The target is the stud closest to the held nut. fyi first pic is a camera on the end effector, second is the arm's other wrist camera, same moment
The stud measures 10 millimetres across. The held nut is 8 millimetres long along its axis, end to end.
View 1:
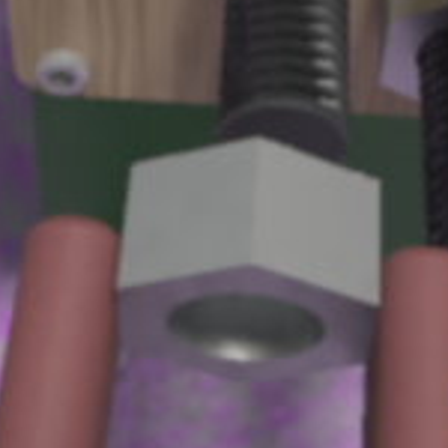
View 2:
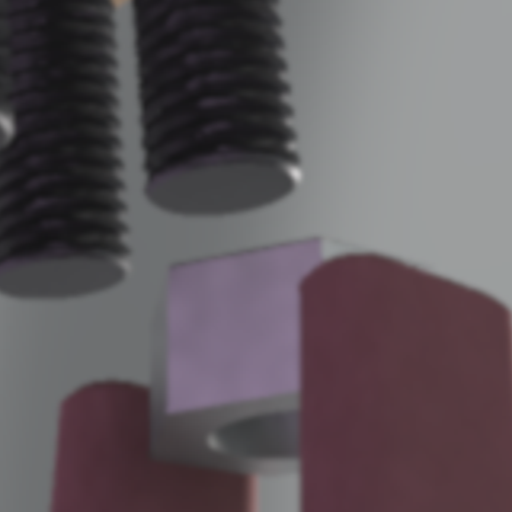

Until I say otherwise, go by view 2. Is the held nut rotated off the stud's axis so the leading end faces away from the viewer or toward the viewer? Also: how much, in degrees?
4° away
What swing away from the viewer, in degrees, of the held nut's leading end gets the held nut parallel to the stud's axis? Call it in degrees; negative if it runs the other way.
-4
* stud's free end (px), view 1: (282, 145)
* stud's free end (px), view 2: (224, 190)
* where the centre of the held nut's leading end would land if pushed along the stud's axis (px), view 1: (258, 119)
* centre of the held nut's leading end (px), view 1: (253, 203)
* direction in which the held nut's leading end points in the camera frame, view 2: [-0.08, -0.84, 0.54]
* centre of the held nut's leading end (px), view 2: (291, 293)
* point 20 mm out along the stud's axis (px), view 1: (271, 419)
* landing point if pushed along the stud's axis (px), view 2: (279, 186)
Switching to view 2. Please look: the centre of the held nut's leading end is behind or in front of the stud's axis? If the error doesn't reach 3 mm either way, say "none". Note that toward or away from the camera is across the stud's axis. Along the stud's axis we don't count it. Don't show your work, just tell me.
none
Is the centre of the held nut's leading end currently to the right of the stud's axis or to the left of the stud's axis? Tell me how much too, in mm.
3.4 mm right
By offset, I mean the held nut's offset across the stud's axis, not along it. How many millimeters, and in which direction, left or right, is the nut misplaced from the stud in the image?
3.4 mm, right
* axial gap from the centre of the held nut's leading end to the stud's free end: 6.8 mm
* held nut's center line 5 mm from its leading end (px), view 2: (295, 374)
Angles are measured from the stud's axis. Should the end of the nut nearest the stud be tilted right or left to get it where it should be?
left
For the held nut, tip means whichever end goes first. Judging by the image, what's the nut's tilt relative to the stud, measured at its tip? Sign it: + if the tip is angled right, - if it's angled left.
4°
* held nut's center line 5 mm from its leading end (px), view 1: (249, 274)
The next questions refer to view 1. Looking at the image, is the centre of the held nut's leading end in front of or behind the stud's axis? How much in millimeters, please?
3.0 mm in front
